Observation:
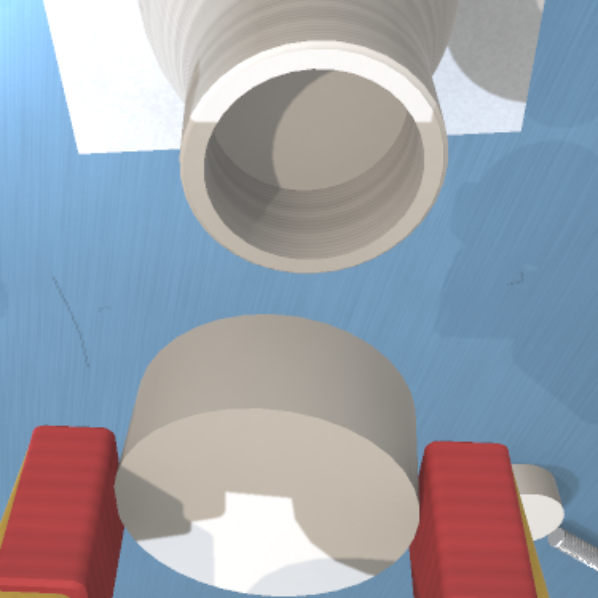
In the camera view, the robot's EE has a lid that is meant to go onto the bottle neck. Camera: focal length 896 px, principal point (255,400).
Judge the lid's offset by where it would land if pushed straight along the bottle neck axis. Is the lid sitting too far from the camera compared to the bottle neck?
Yes
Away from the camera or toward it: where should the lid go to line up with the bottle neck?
Toward it
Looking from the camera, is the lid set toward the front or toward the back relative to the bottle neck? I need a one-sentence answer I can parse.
It is set toward the back.
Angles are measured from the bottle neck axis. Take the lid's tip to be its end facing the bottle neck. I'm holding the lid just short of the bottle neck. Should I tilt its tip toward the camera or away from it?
Toward the camera.
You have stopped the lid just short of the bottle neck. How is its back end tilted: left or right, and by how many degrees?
Left, 5°
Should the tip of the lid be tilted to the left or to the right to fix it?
The tip should be tilted to the left.
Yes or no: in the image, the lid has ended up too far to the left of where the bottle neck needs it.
Yes
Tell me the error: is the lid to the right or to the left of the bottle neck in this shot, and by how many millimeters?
To the left, 5 millimeters
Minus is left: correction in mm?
5 mm
